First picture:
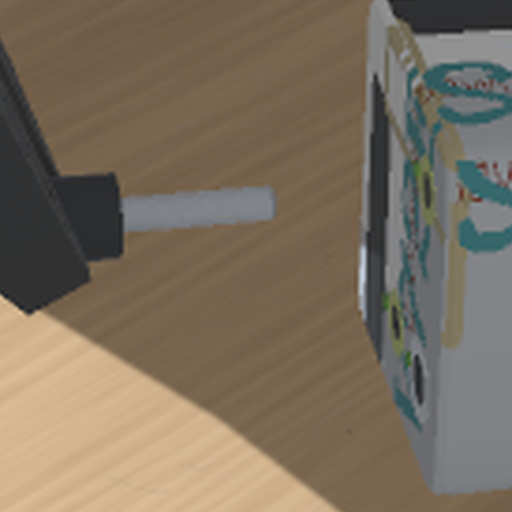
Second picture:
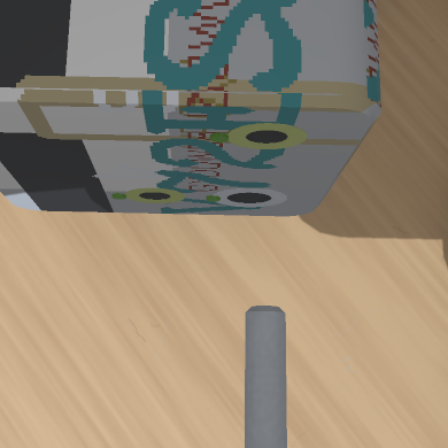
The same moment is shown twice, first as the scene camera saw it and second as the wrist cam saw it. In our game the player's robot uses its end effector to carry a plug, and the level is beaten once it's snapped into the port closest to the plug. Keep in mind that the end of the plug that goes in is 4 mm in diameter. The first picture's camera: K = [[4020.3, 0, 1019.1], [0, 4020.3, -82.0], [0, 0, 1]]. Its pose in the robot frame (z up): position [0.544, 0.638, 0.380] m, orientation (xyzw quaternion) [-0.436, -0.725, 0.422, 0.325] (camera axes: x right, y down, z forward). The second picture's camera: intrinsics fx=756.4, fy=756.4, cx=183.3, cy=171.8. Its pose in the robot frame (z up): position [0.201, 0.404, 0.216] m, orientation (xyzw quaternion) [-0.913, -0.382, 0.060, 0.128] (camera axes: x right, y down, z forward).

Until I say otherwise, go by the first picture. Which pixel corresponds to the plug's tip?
[274, 202]
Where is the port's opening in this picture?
[427, 190]
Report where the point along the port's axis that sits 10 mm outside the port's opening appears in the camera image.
[342, 197]
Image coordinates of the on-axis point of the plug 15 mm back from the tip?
[143, 213]
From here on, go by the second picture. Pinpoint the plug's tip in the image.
[265, 307]
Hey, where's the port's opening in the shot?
[266, 136]
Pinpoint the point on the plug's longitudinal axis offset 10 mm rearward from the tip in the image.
[265, 412]
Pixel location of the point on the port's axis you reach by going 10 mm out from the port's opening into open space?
[267, 229]
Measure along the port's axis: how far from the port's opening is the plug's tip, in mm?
17.9 mm
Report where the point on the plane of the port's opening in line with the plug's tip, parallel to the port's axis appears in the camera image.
[264, 136]
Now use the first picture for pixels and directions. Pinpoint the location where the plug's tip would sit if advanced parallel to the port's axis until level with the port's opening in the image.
[426, 189]
